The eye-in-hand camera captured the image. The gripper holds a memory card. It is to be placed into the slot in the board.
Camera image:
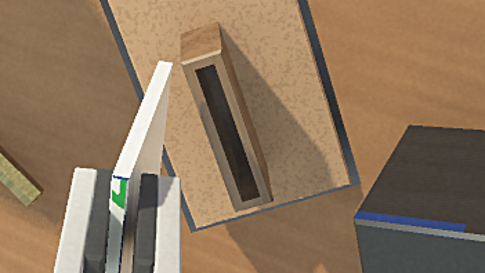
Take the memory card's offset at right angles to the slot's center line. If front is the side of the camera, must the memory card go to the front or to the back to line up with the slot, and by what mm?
To the back, 3 mm.

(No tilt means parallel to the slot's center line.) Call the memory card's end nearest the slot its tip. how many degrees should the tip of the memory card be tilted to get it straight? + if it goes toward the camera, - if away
-5°

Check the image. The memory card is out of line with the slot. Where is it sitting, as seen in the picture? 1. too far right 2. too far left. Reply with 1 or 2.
2

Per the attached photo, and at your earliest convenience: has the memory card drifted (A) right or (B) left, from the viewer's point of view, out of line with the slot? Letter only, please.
B

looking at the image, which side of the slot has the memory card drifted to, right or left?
left

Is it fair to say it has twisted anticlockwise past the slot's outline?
No

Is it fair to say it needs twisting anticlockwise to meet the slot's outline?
Yes

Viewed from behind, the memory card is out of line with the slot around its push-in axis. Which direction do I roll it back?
Counterclockwise

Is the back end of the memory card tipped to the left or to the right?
left

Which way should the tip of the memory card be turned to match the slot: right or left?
Left
